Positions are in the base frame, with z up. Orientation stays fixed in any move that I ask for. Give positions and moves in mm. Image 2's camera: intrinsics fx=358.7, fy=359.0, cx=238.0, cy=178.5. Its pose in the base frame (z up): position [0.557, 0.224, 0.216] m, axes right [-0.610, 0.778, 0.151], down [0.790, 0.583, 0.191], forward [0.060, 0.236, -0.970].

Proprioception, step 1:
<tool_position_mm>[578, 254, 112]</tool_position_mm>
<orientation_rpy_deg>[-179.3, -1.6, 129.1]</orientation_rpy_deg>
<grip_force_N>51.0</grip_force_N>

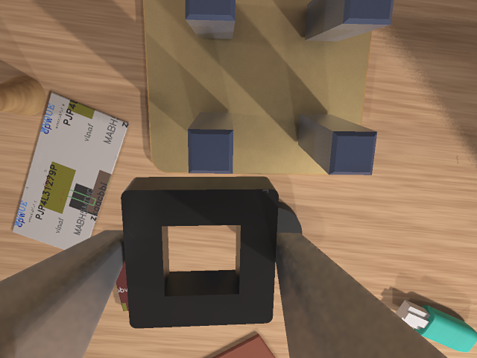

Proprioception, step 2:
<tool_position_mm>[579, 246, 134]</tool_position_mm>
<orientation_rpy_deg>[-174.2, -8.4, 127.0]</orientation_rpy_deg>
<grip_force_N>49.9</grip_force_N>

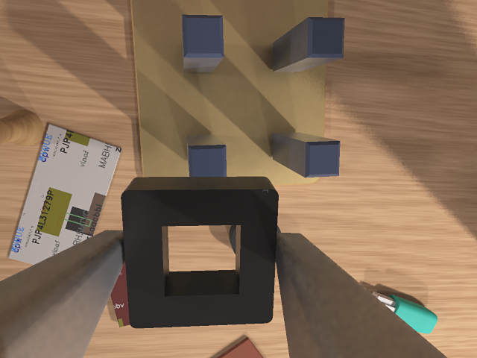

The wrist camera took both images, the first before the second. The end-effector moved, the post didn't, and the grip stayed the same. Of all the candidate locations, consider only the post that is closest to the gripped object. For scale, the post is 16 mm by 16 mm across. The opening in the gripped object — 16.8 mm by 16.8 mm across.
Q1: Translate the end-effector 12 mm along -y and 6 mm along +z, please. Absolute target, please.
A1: [579, 234, 140]

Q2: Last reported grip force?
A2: 49.9 N
